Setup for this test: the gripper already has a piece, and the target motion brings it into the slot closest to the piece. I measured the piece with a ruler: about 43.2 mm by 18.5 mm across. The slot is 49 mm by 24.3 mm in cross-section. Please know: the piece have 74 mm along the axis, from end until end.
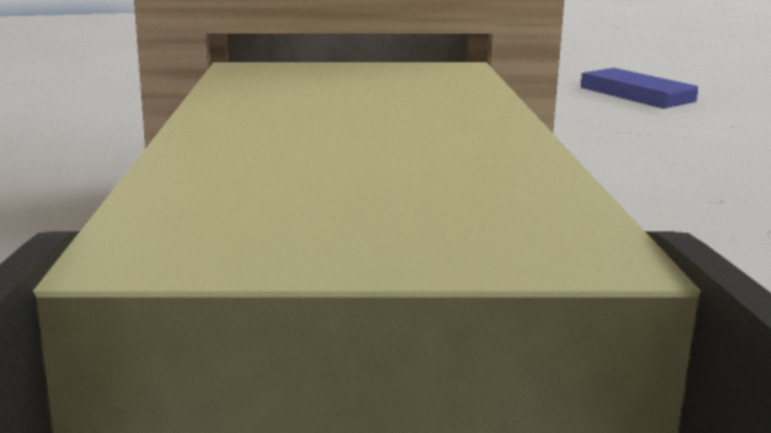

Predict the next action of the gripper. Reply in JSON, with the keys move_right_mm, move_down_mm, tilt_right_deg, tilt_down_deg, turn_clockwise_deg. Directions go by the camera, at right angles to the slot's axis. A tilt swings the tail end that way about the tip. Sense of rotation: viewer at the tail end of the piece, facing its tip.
{"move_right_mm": 0.0, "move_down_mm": 0.0, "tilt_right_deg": 0, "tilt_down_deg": 0, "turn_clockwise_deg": 0}

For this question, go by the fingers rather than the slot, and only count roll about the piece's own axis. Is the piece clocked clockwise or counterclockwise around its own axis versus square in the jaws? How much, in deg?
0°

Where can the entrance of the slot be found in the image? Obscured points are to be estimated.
[348, 102]

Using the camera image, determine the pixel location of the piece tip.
[349, 118]

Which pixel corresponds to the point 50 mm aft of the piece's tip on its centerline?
[357, 255]

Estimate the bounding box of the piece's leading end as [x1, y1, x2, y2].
[213, 61, 485, 171]

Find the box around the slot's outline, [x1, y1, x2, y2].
[205, 33, 492, 167]

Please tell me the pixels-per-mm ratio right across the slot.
5.7

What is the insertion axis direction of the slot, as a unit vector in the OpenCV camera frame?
[0.00, -0.28, 0.96]

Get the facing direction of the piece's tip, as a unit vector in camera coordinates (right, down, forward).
[0.00, -0.28, 0.96]

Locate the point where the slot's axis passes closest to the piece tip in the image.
[349, 118]

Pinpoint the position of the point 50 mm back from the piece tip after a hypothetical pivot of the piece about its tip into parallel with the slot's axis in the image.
[357, 255]

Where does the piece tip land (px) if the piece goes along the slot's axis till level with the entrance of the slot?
[348, 102]

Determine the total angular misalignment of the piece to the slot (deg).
0°
